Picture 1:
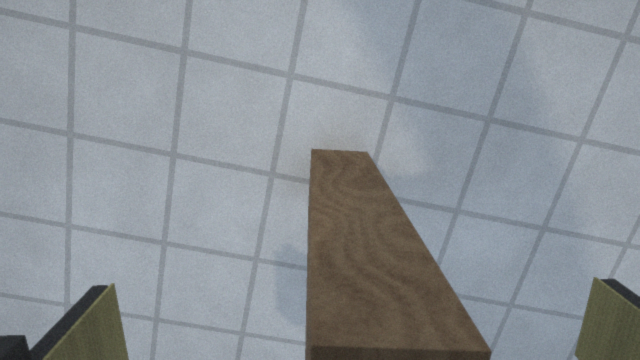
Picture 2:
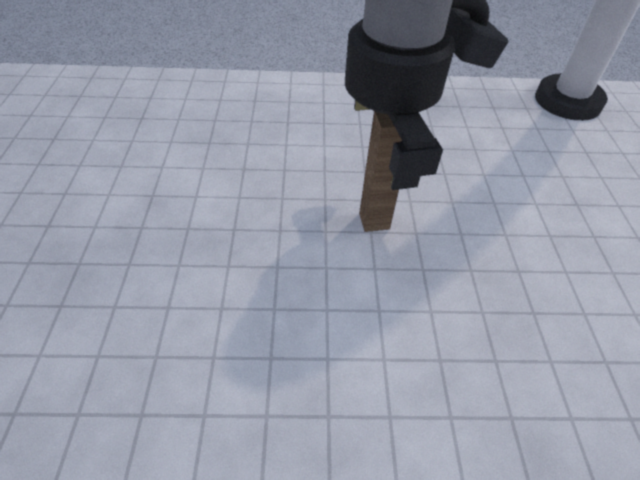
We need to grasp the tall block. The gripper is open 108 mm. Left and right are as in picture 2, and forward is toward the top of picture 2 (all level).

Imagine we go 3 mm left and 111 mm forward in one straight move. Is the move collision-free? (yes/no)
no
